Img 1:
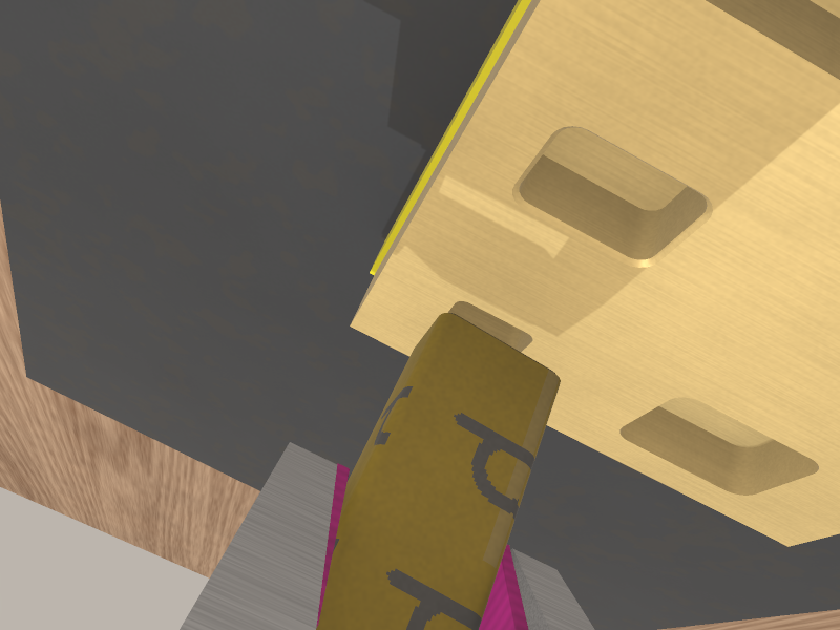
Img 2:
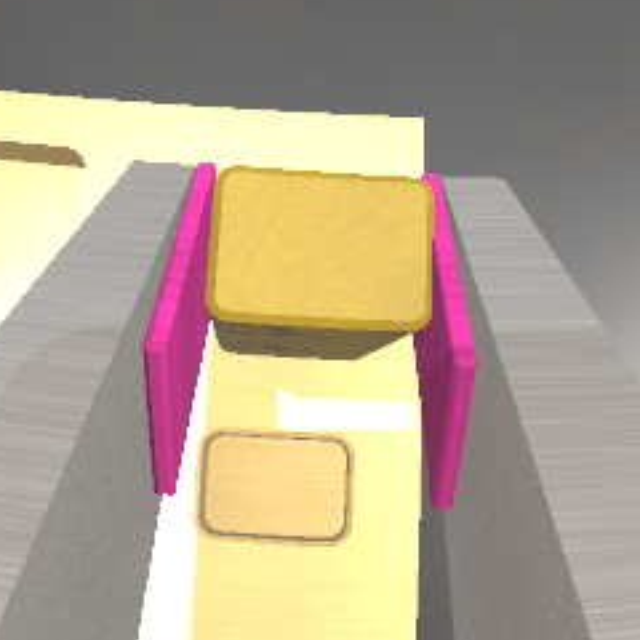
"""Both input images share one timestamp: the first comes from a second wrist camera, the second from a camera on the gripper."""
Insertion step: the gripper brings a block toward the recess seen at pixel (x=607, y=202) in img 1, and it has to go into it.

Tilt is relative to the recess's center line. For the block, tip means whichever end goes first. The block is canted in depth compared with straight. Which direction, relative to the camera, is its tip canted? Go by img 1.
Away from the camera
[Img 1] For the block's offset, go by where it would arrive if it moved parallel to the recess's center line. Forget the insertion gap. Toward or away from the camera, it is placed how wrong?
Too far away from the camera
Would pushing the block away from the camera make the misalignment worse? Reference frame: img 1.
Yes
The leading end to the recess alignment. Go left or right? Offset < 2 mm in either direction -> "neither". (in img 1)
right
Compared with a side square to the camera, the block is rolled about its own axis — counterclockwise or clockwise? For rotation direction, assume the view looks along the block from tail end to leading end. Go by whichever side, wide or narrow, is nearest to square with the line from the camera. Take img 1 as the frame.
clockwise
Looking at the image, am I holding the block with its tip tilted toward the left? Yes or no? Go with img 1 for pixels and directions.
No
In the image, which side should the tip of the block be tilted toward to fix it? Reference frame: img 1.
Left
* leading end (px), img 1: (485, 362)
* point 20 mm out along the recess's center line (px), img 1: (575, 319)
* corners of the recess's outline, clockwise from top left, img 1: (567, 124), (715, 206), (642, 269), (511, 198)
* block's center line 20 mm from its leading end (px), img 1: (439, 474)
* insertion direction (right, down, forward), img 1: [0.33, -0.78, 0.54]
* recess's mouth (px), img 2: (273, 487)
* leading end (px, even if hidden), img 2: (294, 306)
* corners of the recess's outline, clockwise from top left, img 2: (202, 430), (350, 439), (346, 542), (196, 533)
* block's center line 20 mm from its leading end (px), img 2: (303, 287)
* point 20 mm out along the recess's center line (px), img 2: (268, 490)
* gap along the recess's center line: 15.0 mm
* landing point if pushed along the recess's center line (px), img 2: (295, 323)
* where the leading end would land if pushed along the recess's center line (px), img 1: (512, 286)
